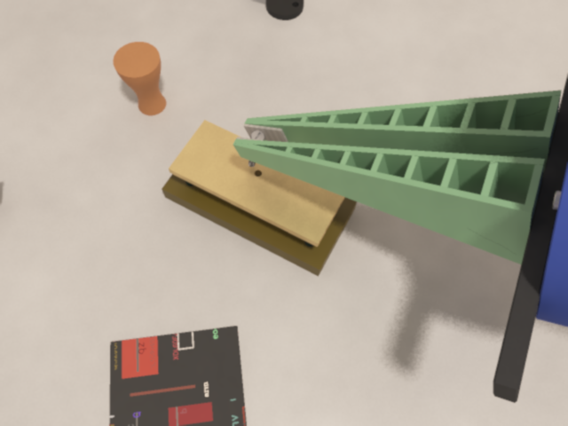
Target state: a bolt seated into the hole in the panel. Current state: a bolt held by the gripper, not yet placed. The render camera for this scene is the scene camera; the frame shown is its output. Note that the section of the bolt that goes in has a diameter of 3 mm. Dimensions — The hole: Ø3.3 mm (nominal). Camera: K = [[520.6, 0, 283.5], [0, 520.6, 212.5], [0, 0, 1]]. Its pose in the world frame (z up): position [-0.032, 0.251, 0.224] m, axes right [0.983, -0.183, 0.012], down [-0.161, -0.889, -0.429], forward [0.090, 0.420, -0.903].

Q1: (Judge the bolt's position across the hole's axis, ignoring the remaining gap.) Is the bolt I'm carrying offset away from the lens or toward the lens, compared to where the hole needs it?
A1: It's offset away from the lens.
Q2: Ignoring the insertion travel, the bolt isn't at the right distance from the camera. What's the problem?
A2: It's too far from the camera.
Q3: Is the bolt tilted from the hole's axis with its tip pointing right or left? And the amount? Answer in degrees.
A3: left, 8°
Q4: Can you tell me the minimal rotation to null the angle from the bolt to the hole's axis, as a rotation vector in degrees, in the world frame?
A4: [-5, -7, 0]
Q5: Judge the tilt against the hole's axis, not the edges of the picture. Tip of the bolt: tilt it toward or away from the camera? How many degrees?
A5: Toward, 5°
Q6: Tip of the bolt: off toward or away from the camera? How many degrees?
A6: Away, 5°
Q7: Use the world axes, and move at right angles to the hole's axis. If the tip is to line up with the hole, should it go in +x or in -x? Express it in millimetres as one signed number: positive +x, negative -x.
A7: 2.3
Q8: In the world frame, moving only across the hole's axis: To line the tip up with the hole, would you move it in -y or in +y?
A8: -y
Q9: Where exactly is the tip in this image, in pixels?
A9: [251, 164]
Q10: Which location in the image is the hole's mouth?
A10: [258, 173]
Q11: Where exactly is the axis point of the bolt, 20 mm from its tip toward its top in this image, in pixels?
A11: [256, 142]
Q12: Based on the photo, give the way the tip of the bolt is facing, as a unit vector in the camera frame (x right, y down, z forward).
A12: [-0.16, 0.36, 0.92]
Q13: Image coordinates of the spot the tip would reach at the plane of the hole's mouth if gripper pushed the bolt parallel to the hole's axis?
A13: [251, 167]
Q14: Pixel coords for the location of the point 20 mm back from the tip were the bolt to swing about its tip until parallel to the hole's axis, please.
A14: [249, 138]
